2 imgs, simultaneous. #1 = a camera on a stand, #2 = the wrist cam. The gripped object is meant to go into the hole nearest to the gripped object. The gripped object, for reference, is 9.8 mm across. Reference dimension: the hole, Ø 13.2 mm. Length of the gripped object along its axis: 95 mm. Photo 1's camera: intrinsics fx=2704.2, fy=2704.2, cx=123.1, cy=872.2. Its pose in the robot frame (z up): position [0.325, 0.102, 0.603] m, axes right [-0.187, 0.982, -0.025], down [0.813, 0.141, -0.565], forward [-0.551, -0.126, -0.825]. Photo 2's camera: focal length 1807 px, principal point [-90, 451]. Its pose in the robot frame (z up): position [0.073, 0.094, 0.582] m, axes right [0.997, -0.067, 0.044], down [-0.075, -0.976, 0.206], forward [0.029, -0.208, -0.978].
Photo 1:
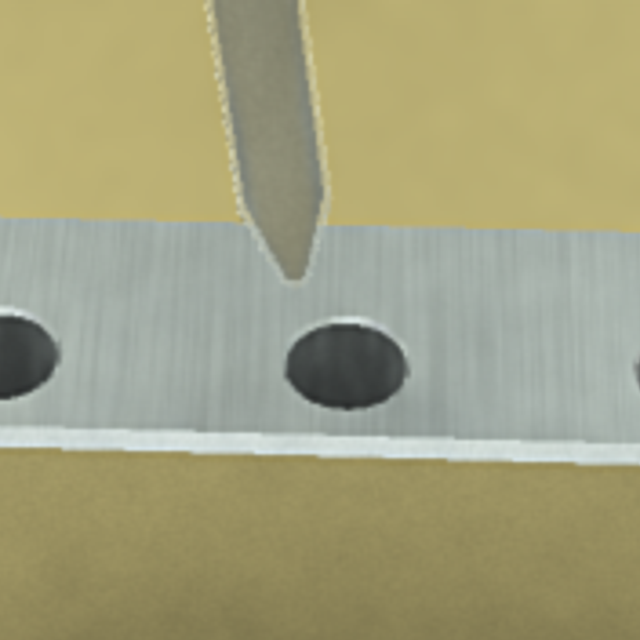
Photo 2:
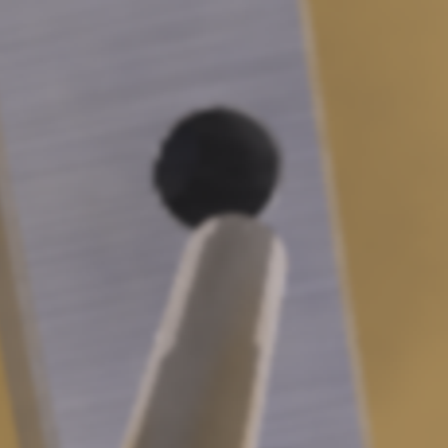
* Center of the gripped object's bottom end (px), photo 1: [296, 283]
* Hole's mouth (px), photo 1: [346, 362]
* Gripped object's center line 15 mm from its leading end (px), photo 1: [276, 148]
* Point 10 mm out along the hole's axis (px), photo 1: [350, 294]
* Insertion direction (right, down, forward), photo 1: [0.02, 0.56, 0.82]
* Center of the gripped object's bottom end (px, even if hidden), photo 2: [241, 234]
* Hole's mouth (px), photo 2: [218, 171]
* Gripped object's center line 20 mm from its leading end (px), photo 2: [224, 304]
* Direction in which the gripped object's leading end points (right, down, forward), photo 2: [0.24, -0.42, 0.88]
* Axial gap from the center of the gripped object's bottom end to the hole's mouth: 10.6 mm
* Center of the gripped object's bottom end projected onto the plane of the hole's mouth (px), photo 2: [219, 226]
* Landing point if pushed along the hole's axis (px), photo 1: [293, 355]
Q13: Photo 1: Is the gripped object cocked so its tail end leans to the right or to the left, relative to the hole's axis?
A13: Left
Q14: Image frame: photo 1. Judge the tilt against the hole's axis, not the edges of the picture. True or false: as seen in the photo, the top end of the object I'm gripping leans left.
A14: True
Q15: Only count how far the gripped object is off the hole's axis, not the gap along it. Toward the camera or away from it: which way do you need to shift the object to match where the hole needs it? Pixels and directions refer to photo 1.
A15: Toward
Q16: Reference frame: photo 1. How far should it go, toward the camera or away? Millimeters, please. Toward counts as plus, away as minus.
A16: +0.7 mm
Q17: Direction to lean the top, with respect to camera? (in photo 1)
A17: Toward the camera.
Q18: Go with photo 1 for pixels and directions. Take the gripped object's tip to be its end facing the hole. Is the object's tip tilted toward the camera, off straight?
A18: Yes.
